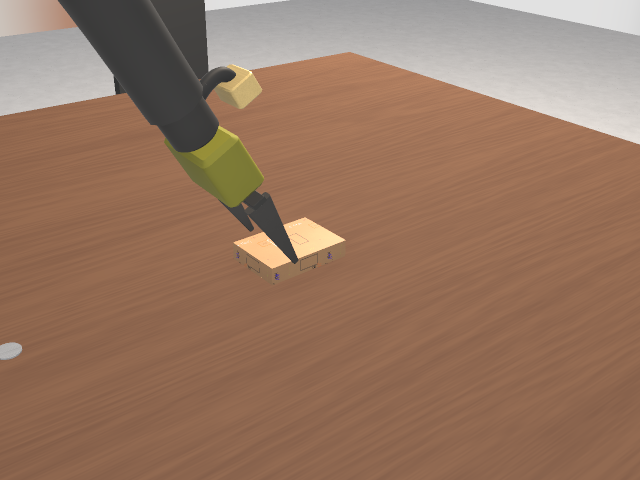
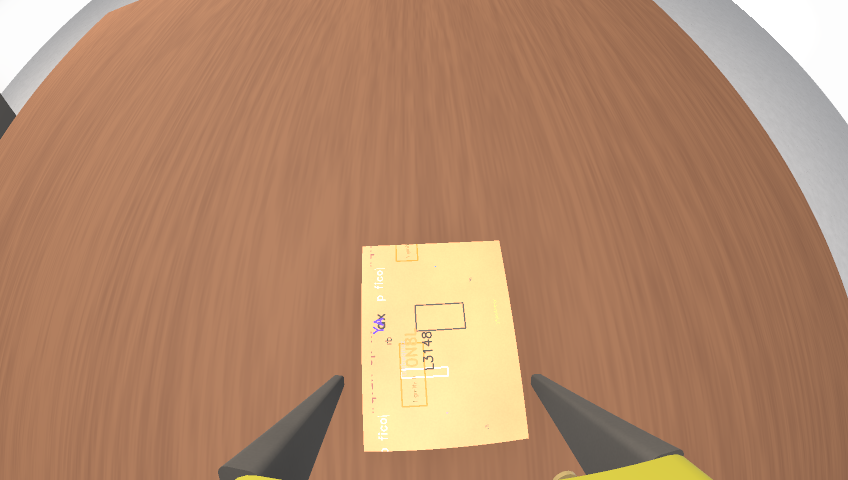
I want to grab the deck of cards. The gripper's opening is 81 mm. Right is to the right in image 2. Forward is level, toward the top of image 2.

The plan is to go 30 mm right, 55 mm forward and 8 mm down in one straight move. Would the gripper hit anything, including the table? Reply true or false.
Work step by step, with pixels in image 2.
Path of the gripper's tip: [438, 383] to [495, 275]
Height above the table: 21 mm to 13 mm
After 15 mm, a finger hits the deck of cards at [361, 352].
Answer: true
